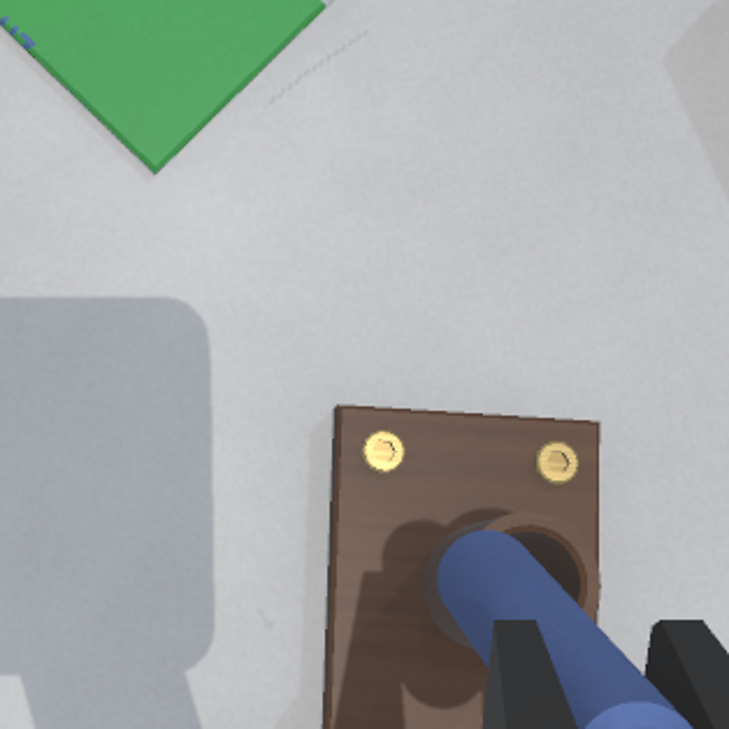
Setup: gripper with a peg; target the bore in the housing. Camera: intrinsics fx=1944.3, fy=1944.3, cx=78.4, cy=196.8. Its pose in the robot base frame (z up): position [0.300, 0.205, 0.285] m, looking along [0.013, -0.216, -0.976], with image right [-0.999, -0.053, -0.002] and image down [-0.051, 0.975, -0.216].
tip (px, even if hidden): (483, 575)
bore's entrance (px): (531, 582)
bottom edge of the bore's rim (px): (533, 633)
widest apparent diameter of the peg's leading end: 71 px
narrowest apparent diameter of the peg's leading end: 69 px
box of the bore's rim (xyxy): [481, 531, 581, 633]
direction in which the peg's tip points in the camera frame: [0.00, -0.07, 1.00]
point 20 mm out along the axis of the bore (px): (577, 577)
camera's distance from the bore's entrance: 21.8 cm

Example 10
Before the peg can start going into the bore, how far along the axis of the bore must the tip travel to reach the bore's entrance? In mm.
Hard to tell from nearly end-on: about 13 to 36 mm. A look from the side would help.
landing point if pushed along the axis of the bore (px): (450, 579)
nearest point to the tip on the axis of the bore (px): (571, 578)

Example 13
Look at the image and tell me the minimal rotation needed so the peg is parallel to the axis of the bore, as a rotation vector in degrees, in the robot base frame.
[16, 1, 0]

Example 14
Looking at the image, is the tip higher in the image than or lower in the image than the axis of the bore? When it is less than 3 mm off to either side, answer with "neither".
neither

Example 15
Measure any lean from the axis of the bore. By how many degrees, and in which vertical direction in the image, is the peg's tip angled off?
16° up

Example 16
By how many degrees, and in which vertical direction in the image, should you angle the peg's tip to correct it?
16° down
